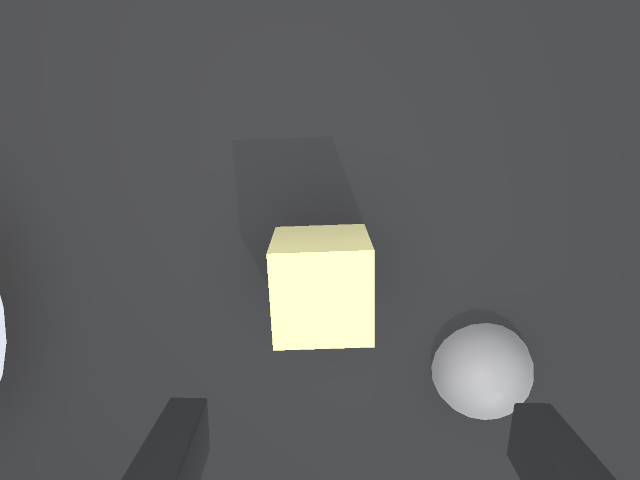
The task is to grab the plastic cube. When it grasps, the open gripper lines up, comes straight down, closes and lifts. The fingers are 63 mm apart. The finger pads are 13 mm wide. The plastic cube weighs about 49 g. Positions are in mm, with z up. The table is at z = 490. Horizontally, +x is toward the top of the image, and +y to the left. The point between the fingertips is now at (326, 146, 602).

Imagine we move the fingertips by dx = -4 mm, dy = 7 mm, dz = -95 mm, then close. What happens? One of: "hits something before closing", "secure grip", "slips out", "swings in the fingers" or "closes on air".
secure grip

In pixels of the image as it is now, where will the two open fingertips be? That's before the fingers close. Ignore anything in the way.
(245, 278) and (400, 281)
